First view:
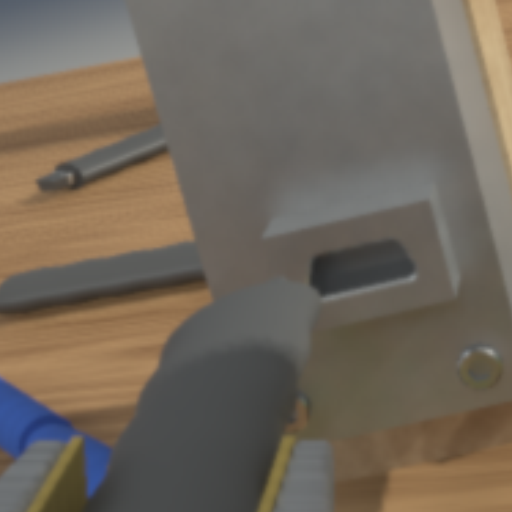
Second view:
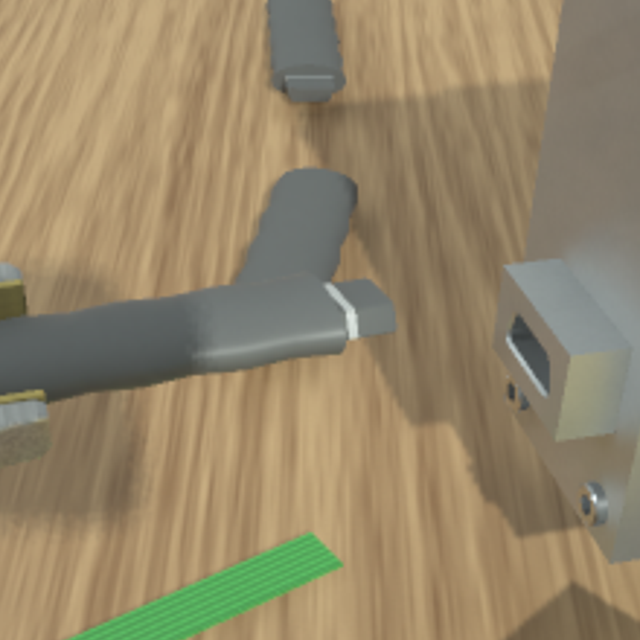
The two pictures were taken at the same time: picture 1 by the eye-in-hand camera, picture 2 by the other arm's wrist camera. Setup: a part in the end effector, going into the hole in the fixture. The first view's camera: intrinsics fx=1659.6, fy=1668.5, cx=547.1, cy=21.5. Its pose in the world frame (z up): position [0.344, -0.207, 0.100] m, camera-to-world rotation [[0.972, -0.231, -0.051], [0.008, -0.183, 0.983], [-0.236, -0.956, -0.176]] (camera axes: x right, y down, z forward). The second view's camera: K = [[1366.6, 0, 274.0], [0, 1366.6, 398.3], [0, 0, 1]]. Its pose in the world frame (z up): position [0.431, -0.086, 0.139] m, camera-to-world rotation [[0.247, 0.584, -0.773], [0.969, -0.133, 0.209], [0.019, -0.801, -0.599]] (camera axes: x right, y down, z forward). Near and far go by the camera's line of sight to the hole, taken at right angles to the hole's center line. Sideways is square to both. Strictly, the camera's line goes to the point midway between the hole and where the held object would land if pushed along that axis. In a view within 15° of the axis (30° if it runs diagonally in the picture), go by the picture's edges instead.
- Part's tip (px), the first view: [251, 305]
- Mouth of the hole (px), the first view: [358, 268]
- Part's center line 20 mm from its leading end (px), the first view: [223, 378]
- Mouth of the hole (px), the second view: [528, 351]
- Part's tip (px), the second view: [380, 302]
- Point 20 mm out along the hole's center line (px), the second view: [373, 372]
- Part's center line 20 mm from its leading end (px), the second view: [224, 328]
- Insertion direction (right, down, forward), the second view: [0.97, -0.13, 0.21]
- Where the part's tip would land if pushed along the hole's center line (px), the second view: [504, 287]
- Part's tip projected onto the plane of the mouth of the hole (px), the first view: [277, 255]
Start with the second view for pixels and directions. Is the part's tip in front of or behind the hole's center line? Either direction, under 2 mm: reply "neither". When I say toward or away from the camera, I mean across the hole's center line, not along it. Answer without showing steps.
Behind
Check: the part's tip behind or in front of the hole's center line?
Behind
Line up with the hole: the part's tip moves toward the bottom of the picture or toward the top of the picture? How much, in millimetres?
8.3 mm down
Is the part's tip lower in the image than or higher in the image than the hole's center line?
Higher
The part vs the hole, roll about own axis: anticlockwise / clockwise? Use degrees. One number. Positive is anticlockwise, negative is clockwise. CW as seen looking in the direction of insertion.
11
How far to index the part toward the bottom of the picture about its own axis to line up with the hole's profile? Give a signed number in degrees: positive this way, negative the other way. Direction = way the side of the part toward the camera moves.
11
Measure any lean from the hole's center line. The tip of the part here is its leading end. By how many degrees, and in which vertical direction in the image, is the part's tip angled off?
2° up
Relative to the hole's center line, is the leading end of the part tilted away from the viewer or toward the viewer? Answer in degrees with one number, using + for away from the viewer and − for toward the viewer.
2
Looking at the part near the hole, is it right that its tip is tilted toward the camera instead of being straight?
No
